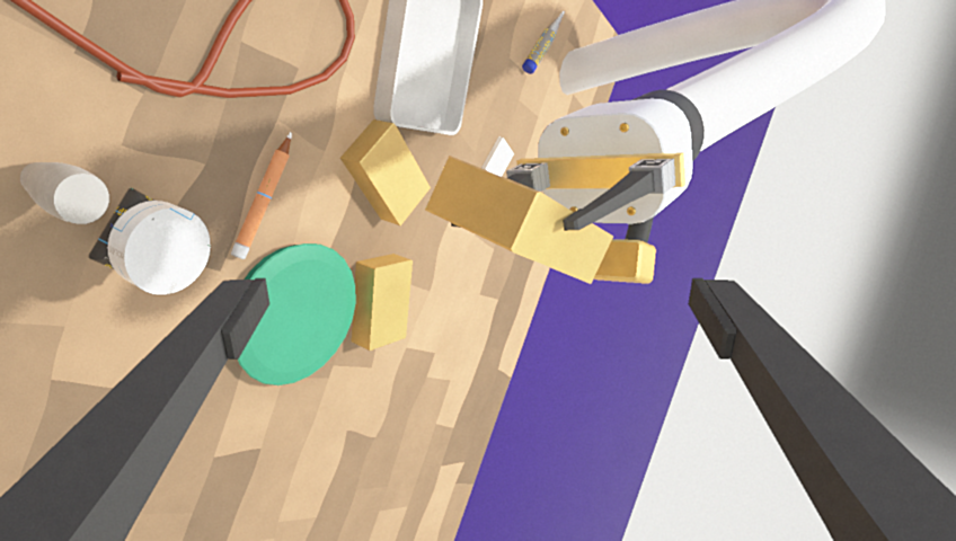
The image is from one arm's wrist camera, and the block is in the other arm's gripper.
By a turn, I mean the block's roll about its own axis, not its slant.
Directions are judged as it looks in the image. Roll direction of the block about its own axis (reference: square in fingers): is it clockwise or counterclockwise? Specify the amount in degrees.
clockwise, 19.0°

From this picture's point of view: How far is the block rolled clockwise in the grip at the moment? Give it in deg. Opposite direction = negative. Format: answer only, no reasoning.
19.0

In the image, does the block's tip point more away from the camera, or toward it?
toward

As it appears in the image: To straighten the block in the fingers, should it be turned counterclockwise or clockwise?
counterclockwise
